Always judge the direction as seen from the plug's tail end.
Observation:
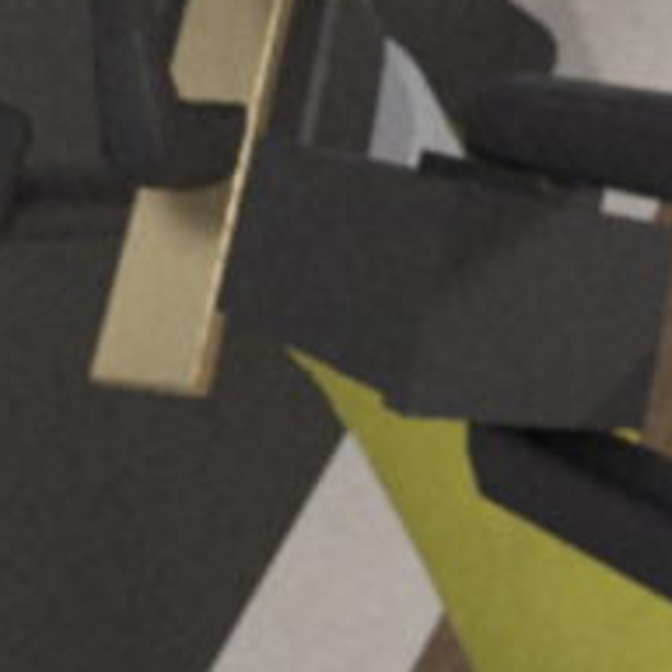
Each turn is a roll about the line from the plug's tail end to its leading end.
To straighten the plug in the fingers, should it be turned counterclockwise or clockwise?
counterclockwise

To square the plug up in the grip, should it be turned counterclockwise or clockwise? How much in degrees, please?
counterclockwise, 16 deg
